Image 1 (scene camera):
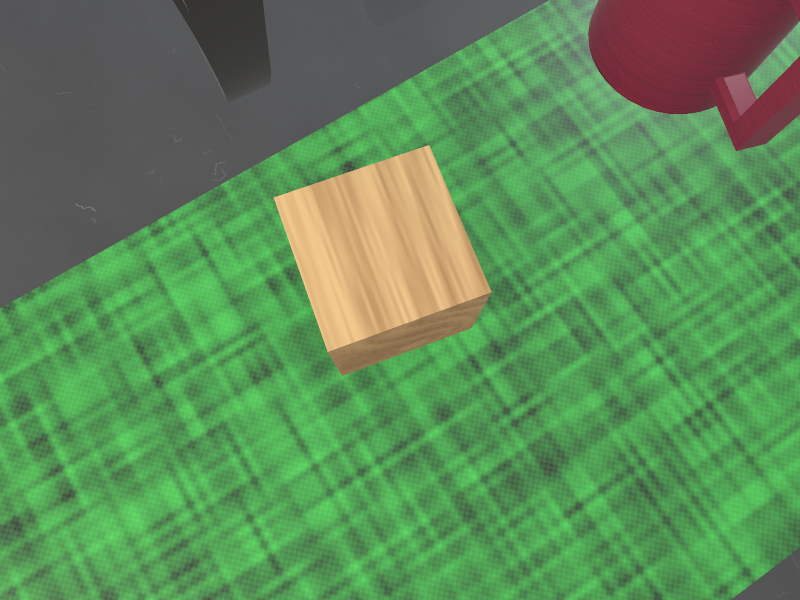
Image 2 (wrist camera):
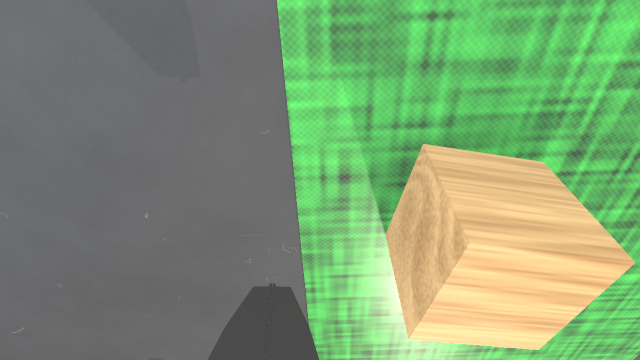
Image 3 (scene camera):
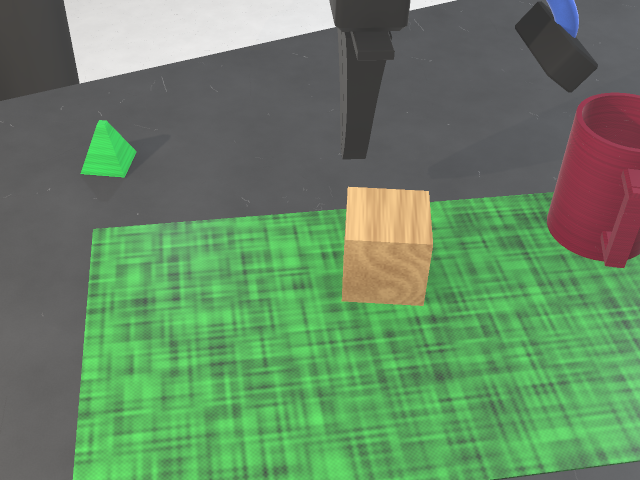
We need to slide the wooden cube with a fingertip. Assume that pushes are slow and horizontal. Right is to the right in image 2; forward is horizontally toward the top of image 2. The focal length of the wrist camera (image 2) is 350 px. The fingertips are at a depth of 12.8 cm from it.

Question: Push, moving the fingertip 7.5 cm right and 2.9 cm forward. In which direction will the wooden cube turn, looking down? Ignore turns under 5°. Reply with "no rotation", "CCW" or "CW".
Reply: CW

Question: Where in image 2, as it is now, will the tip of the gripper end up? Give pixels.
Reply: [503, 239]

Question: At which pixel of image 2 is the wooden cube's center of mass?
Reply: [479, 245]

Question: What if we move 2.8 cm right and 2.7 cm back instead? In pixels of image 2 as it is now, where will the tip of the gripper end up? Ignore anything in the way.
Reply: [345, 334]

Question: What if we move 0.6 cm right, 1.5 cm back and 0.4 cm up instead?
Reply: [291, 329]

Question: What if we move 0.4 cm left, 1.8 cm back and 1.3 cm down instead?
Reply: [270, 295]

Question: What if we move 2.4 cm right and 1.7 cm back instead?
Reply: [338, 320]

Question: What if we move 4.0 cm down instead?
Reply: [281, 220]

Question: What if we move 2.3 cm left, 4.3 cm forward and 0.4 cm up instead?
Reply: [177, 219]

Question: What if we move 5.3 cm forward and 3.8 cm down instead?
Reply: [271, 116]

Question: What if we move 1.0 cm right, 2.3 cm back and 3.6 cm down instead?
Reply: [305, 259]
